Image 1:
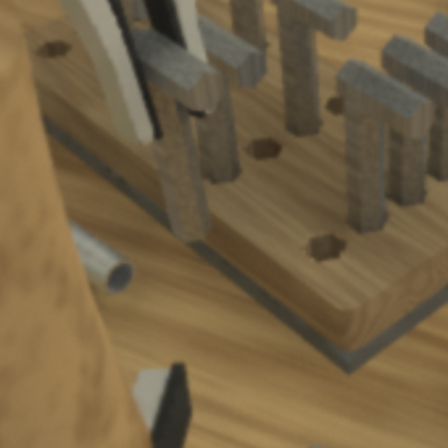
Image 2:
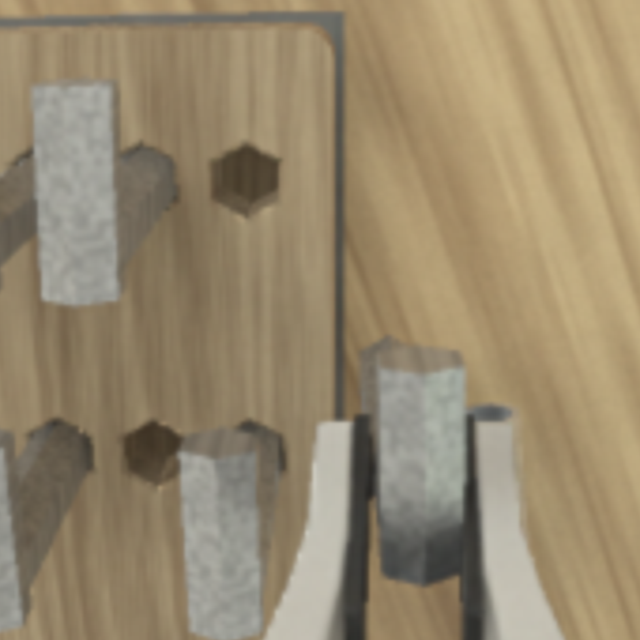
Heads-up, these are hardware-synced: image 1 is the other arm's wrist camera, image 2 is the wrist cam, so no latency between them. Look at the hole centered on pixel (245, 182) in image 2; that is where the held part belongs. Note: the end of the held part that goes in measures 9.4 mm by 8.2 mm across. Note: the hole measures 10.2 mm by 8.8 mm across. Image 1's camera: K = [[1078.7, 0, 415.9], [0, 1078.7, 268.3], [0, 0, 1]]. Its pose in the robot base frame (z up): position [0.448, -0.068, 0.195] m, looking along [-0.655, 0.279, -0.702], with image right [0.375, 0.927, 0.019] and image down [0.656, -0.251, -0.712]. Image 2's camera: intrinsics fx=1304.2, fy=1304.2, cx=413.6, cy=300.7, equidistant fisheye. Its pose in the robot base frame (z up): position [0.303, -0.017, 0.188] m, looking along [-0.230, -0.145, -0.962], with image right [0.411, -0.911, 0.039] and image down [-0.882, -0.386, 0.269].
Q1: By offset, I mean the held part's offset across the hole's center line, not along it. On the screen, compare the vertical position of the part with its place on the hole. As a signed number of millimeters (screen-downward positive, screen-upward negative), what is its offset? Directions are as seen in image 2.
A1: +25.7 mm
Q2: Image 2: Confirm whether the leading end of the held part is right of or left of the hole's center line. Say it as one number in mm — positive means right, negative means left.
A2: 18.8
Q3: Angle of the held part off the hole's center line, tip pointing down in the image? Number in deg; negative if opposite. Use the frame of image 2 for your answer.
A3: -0.1
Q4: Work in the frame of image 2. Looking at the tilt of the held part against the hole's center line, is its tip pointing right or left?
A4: left
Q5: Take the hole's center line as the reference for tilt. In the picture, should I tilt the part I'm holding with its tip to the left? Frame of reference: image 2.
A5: No
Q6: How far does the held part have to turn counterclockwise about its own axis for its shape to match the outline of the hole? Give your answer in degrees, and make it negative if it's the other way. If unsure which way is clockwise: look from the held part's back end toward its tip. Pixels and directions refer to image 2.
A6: -0.8
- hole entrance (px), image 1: [324, 245]
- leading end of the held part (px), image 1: [193, 231]
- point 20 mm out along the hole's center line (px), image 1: [320, 181]
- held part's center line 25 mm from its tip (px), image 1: [174, 150]
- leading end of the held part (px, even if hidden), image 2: [388, 366]
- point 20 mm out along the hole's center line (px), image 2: [230, 212]
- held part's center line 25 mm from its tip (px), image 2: [401, 433]
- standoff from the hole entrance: 0.3 mm
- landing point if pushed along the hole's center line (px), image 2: [388, 365]
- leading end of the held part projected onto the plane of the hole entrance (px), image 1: [193, 232]
